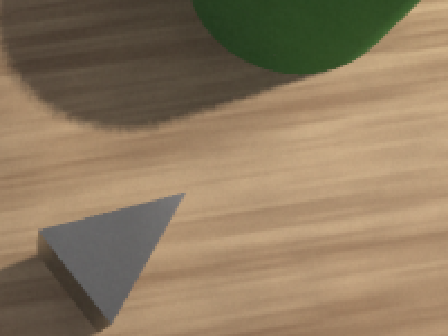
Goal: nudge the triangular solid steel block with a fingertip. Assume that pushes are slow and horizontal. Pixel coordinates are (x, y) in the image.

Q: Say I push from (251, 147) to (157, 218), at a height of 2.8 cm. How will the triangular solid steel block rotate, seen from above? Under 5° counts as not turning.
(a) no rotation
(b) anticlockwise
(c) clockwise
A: a

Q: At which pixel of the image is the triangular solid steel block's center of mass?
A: (104, 259)

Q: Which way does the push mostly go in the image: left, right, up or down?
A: left
